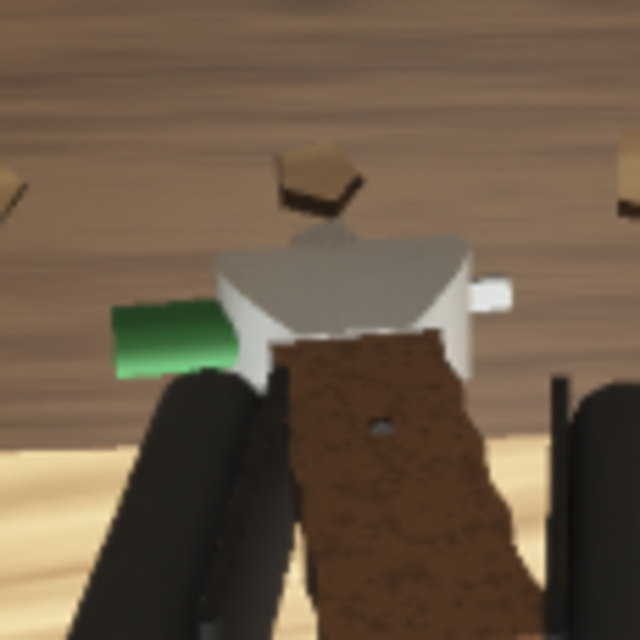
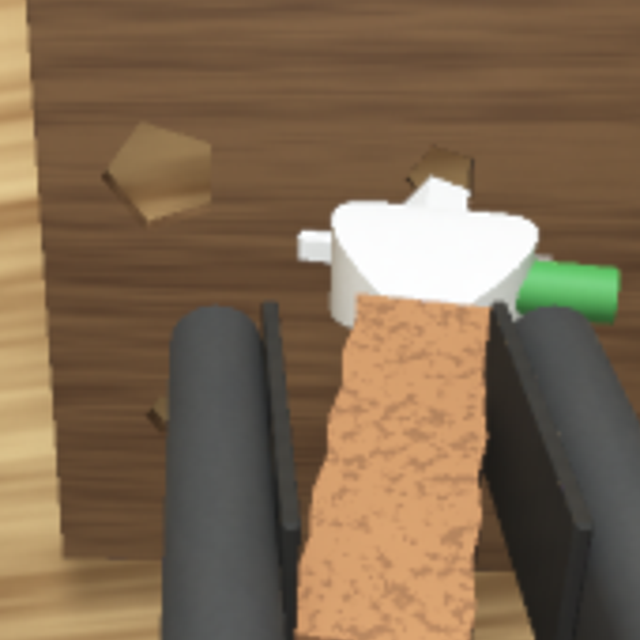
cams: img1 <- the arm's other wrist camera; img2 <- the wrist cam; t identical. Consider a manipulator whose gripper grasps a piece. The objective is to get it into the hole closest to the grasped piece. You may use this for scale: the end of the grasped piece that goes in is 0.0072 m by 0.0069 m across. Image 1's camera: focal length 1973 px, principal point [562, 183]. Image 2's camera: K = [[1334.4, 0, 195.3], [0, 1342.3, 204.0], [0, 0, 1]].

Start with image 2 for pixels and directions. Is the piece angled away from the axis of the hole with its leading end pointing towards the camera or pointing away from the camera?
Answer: towards

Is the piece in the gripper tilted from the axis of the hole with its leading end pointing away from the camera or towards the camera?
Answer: towards

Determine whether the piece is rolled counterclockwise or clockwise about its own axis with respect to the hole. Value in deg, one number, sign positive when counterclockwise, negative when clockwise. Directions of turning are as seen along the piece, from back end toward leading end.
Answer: -1

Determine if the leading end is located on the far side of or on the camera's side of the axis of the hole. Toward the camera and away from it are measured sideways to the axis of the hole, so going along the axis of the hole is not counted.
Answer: camera's side

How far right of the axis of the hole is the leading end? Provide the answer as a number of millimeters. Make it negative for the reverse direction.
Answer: -1

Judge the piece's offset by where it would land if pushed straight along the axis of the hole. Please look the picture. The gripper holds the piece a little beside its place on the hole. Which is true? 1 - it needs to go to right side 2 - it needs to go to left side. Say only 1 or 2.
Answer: 1

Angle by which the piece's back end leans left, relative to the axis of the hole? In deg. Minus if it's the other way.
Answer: 11
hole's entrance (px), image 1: [317, 181]
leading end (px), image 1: [328, 253]
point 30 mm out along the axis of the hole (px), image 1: [298, 366]
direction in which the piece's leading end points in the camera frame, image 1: [-0.21, -0.34, 0.92]
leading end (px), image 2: [439, 204]
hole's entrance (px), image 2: [442, 180]
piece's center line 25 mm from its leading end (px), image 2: [421, 333]
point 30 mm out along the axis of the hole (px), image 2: [471, 286]
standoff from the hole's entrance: 11 mm
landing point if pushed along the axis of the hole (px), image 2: [431, 170]
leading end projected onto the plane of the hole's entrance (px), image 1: [333, 192]

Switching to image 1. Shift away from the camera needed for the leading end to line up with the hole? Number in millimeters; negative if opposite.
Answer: -1

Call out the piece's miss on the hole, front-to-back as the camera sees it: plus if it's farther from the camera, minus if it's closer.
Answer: +1 mm
